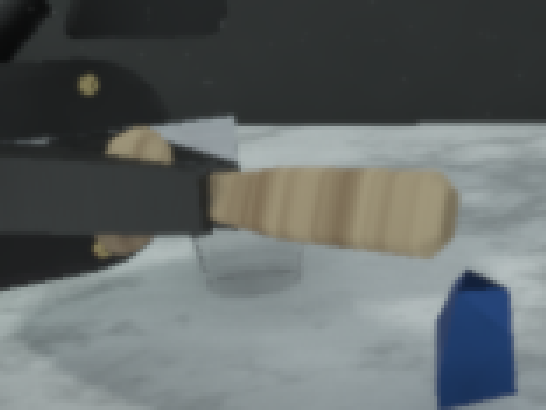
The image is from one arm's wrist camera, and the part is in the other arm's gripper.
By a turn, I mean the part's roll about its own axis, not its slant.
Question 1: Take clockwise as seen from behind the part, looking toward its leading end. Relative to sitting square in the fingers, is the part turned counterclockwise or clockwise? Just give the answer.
Counterclockwise
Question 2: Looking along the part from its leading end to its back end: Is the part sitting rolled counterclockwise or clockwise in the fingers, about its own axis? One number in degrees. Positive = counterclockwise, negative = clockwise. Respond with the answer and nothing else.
-18
